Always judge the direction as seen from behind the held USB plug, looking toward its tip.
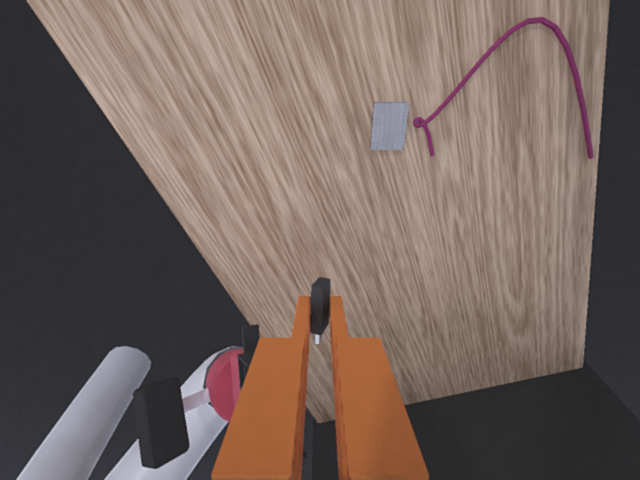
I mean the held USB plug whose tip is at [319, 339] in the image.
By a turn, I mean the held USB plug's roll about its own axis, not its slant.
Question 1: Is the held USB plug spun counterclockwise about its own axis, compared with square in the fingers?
No
